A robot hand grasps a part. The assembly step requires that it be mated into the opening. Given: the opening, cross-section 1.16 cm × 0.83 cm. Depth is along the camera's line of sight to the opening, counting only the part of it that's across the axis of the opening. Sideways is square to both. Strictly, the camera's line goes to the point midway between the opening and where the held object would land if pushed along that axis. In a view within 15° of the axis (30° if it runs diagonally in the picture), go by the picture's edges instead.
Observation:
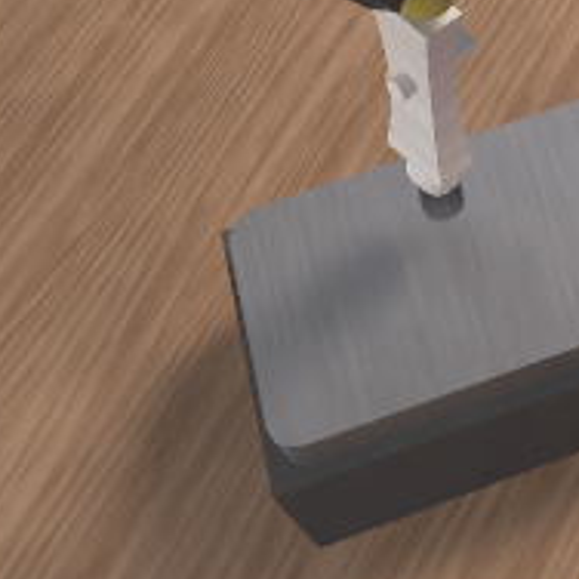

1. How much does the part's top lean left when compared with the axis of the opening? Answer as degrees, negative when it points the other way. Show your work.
Leading end at [432, 175]
30 mm back along its center line: [421, 73]
If it were straight, that would be at [390, 84]
The difference has a component of 32.9 px right
At about 6.0 px/mm, that's 32.9 / 6.0 = 5.5 mm
Its top leans asin(5.5 / 30) = 11° that way, so its leading end points left
Answer: -11
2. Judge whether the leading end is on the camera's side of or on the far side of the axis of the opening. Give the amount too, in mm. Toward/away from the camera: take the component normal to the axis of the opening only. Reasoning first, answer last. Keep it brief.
Leading end at [432, 175], opening at [441, 195]
Gap along the axis ≈ 12.2 mm
Pushed straight in, it lands at [447, 209]
Its miss has a component of 15.1 px towards the camera
Scale that way ≈ 4.31 px/mm
Offset = 15.1 / 4.31 = 3.5 mm
Answer: camera's side, 3.5 mm
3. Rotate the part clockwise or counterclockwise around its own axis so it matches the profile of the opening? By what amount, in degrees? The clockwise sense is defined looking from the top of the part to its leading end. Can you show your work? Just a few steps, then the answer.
Across its leading end, its midline runs from [419, 186] to [446, 166]
Matched to the opening, that would run from [415, 179] to [450, 172]
So it's rolled about 28° counterclockwise
Answer: clockwise, 28°
